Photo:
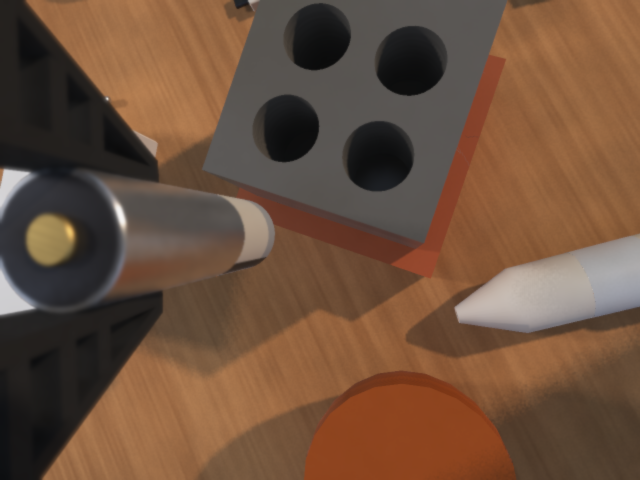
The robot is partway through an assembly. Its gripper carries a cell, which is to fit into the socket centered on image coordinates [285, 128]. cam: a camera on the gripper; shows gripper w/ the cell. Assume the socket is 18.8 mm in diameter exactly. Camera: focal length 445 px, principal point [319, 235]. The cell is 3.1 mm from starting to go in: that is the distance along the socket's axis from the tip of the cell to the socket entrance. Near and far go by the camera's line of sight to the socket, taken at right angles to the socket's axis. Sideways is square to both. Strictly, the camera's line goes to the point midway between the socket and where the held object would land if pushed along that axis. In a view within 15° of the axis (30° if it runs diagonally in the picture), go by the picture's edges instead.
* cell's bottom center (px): [242, 234]
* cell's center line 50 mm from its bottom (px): [129, 237]
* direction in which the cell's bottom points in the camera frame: [0.18, -0.01, 0.98]
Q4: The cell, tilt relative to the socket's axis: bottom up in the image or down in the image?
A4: up
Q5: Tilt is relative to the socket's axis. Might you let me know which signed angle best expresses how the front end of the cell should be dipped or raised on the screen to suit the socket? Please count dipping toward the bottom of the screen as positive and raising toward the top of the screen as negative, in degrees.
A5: +4°
